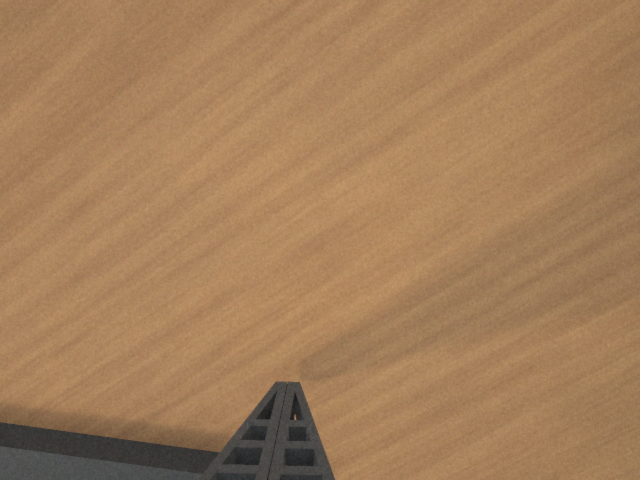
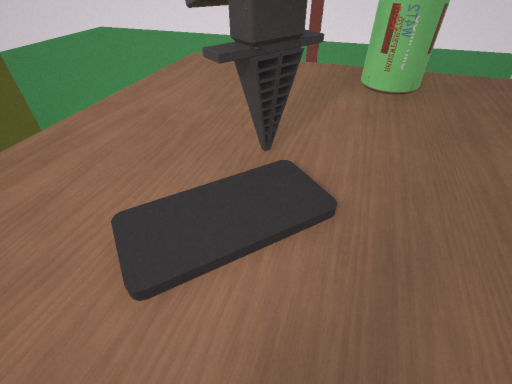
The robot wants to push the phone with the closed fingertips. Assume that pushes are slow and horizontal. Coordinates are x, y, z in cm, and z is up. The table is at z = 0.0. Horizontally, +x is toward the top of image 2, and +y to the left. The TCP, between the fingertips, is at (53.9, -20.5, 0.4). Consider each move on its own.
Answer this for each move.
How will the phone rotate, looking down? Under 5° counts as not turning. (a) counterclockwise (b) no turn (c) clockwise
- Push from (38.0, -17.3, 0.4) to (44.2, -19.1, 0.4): a
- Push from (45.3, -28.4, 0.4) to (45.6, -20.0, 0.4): a
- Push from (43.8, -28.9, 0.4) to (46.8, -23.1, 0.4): a
